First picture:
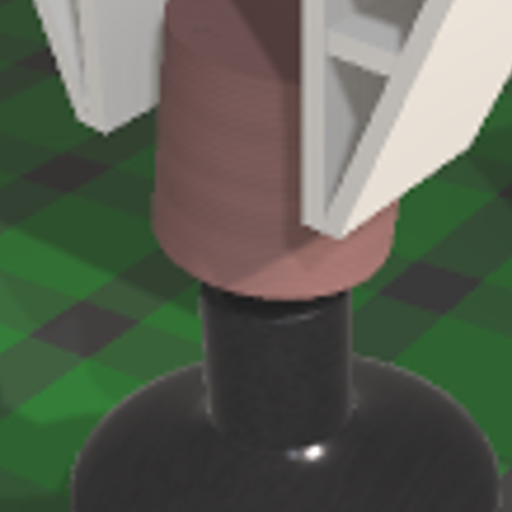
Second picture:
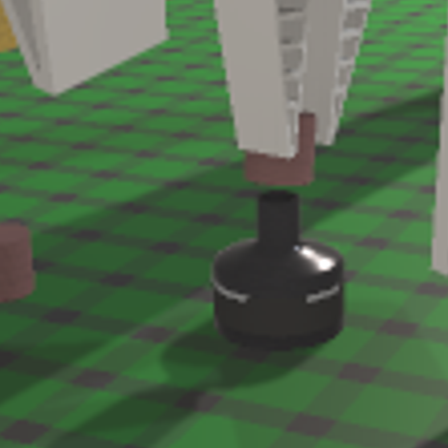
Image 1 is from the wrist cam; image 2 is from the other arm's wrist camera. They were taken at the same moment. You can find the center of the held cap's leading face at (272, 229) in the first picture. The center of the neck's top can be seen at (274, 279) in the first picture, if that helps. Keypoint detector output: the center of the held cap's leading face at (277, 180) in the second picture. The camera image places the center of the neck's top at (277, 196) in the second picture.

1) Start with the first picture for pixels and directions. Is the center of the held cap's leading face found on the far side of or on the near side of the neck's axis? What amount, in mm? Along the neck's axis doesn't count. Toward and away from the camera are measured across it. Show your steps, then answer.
The first picture: lower end at (272, 229), neck at (274, 279)
The second picture: lower end at (277, 180), neck at (277, 196)
Let g be the gap along the axis, d the offset away from the first picture's camera, and s the offset to the right in the first picture
s ≈ 0.0 mm
In the first picture it looks 3.6 mm out along the axis: 0.86 g + 0.51 d = 3.6
In the second picture it looks 0.1 mm across the axis (right is positive): -0.98 d - 0.2 s = 0.1
Solving: g = 4.2 mm, d = -0.1 mm
So: 0.1 mm to the near side
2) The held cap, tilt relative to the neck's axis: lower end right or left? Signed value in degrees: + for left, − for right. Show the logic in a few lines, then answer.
Lower end at (272, 229)
10 mm back along its center line: (285, 108)
If it were straight, that would be at (266, 101)
The difference has a component of 18.5 px right
At about 14.69 px/mm, that's 18.5 / 14.69 = 1.3 mm
Its top leans asin(1.3 / 10) = 7° that way, so its lower end points left
So: 7
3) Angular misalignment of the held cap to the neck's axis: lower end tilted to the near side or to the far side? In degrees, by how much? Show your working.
If it were straight, the held cap would be seen about 61° from end-on
It's seen about 56° from end-on
Its top leans 61 - 56 = 5° to the near side, so its lower end points to the far side
So: 5° to the far side
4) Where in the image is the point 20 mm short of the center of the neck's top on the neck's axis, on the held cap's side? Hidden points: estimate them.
(263, 21)
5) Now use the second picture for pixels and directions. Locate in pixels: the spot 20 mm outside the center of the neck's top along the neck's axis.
(276, 118)
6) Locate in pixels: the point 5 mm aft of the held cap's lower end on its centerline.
(279, 160)
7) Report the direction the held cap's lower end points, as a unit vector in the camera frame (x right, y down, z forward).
[-0.06, 0.97, 0.22]
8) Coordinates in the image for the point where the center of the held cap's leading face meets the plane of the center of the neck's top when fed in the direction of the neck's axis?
(278, 196)
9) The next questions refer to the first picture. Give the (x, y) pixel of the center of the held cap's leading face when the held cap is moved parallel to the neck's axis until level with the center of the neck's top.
(274, 280)
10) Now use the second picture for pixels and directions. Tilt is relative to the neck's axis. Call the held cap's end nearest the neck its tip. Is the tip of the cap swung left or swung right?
It's swung left.
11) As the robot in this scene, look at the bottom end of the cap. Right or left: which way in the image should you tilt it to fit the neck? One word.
right
